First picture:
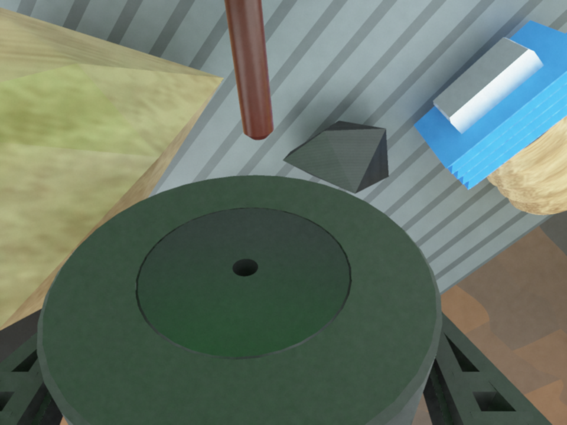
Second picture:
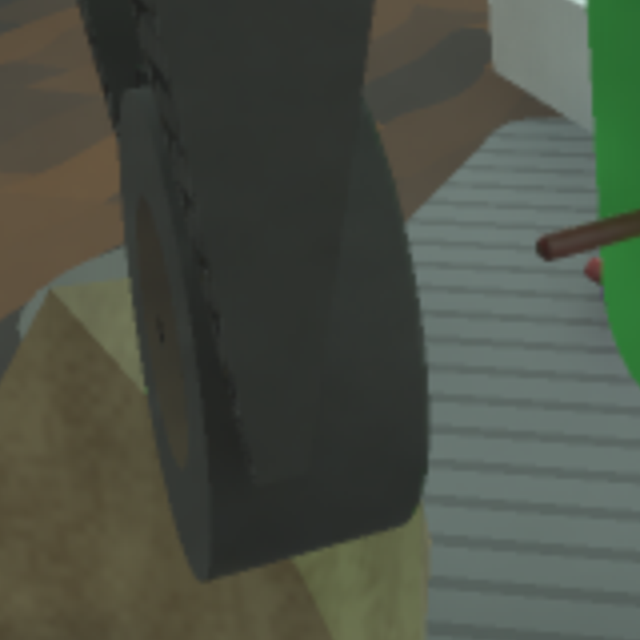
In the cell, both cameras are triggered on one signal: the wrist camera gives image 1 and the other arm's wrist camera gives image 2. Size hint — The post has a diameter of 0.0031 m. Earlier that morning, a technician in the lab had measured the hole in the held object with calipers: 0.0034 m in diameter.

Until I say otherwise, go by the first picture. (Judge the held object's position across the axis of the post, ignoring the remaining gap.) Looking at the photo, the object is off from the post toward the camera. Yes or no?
No
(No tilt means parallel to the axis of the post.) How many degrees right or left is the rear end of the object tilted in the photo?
4° left.
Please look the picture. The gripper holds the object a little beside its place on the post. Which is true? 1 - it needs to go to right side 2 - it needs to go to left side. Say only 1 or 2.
1
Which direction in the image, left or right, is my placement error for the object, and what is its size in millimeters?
Left, 3.8 mm
